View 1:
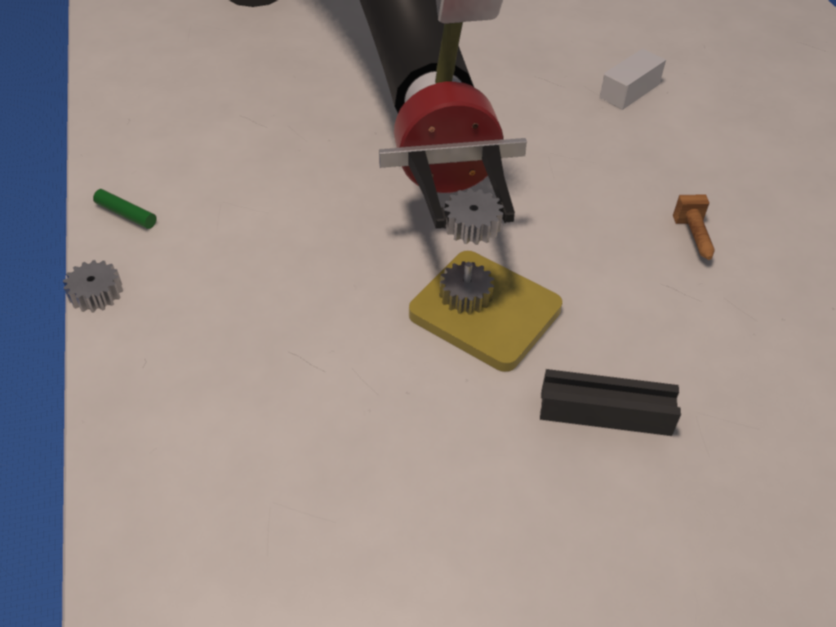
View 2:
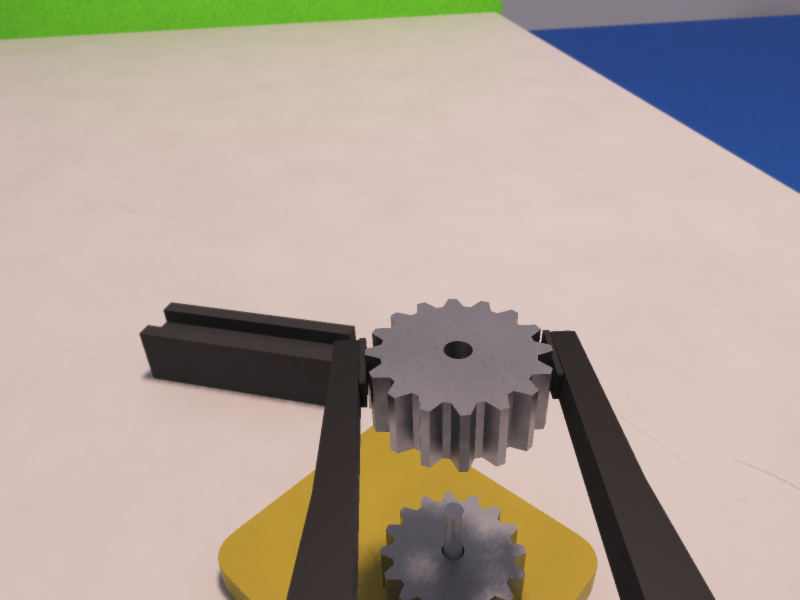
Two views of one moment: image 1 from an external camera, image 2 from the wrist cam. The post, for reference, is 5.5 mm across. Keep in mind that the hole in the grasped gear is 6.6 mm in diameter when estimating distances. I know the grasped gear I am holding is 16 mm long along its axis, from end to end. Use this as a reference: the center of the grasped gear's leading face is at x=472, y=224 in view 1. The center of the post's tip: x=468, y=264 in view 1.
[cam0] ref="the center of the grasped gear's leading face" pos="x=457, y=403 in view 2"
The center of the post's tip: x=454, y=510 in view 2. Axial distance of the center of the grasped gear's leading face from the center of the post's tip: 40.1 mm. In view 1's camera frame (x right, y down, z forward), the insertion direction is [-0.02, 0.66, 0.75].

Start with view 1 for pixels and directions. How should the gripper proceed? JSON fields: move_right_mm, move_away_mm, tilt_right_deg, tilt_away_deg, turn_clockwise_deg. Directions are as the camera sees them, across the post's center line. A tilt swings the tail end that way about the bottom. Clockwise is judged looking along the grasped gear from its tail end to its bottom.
{"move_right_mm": 0.1, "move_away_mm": -0.4, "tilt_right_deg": 0, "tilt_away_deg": 0, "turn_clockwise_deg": 0}

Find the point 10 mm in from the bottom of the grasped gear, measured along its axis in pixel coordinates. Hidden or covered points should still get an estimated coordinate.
x=473, y=214

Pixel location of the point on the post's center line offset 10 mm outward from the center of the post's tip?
x=469, y=254

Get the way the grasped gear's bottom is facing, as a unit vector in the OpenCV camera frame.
[-0.02, 0.66, 0.75]

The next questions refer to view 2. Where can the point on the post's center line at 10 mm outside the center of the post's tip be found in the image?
x=454, y=486

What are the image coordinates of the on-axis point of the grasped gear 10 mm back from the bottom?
x=457, y=371

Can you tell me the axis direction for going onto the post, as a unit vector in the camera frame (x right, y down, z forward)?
[0.03, 0.84, 0.55]

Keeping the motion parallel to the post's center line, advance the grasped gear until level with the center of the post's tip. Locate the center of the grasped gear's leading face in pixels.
x=454, y=511

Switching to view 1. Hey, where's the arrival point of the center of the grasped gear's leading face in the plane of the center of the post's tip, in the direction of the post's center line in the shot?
x=468, y=263

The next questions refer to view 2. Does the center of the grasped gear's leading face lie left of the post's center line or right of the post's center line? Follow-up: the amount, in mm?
0.1 mm right

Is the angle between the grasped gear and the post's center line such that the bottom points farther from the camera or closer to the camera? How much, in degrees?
0°

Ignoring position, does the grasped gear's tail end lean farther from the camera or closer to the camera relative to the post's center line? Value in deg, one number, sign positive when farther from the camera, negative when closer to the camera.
0
